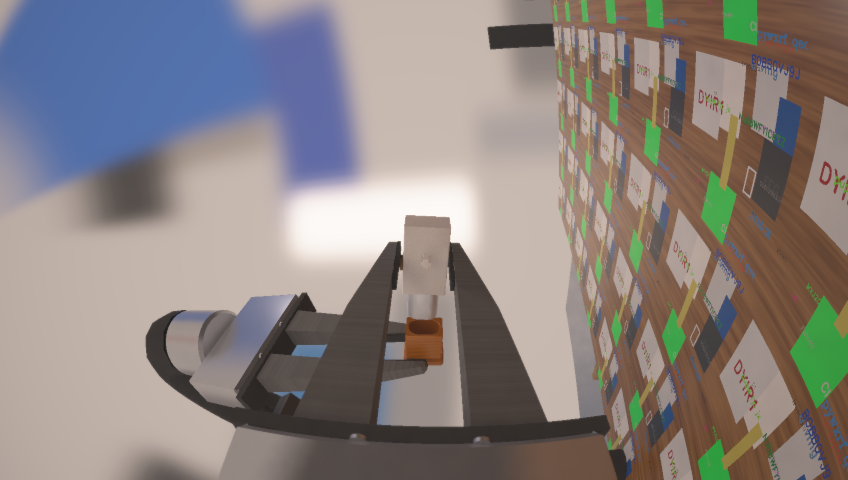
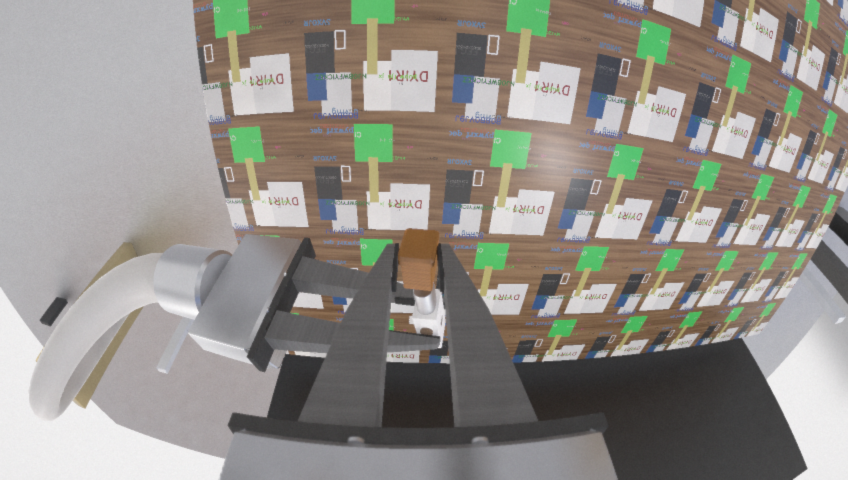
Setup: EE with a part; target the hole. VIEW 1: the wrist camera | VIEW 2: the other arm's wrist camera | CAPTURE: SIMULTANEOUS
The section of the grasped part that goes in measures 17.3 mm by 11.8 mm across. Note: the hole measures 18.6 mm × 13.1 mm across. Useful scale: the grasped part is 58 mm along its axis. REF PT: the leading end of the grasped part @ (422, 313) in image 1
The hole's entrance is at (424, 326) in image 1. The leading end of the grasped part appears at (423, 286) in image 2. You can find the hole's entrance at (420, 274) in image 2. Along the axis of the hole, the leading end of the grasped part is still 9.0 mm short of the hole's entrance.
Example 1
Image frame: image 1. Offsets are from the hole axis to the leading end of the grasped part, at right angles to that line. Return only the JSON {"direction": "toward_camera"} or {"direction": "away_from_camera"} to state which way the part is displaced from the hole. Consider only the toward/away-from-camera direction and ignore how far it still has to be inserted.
{"direction": "away_from_camera"}

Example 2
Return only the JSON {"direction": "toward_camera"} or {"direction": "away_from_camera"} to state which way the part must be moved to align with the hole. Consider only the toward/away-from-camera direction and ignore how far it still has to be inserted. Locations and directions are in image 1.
{"direction": "toward_camera"}

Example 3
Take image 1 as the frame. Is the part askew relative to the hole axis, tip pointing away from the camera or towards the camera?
towards

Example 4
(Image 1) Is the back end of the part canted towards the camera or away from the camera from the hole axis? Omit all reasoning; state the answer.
away

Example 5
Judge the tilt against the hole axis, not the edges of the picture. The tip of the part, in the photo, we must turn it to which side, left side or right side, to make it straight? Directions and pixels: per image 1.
right
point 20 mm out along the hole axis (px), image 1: (425, 300)
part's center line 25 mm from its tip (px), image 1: (424, 277)
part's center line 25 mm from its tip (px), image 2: (428, 308)
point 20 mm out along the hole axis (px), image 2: (422, 294)
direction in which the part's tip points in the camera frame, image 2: [-0.13, -0.69, -0.72]
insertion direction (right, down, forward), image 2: [-0.05, -0.70, -0.71]
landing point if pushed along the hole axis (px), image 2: (422, 276)
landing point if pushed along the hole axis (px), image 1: (421, 324)
